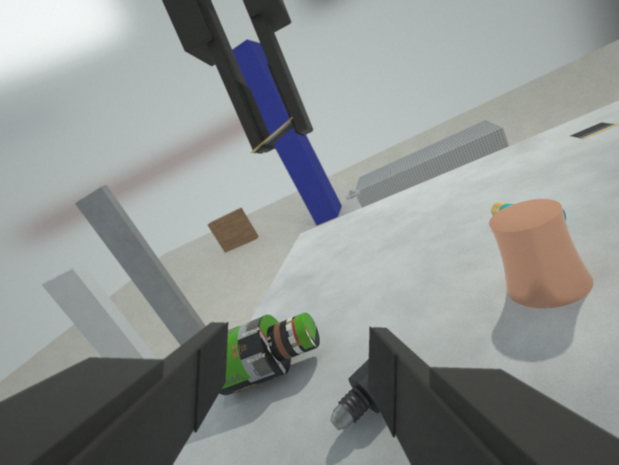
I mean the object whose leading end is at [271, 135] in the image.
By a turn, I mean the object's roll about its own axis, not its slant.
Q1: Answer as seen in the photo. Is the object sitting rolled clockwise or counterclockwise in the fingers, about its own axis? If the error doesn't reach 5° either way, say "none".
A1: Counterclockwise

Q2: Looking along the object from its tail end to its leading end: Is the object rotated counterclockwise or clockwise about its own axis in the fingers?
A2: Clockwise

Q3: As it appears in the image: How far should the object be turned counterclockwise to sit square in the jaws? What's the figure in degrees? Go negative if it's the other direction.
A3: -15
